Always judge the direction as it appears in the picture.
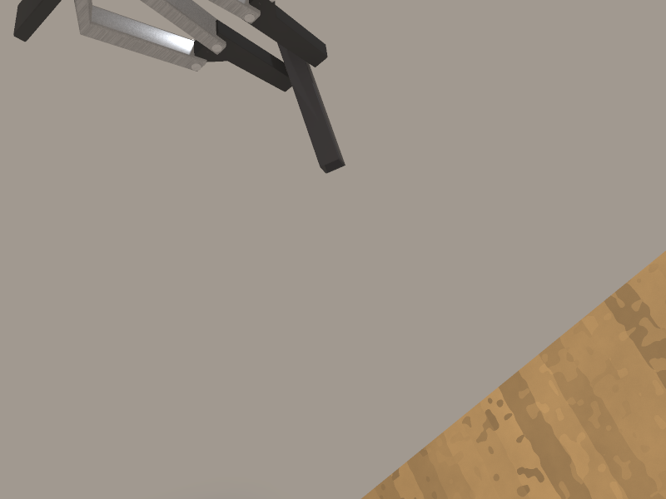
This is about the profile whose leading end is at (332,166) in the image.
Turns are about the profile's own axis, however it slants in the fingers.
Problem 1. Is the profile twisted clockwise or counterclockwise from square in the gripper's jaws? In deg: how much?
clockwise, 24°
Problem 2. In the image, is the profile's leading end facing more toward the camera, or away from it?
toward
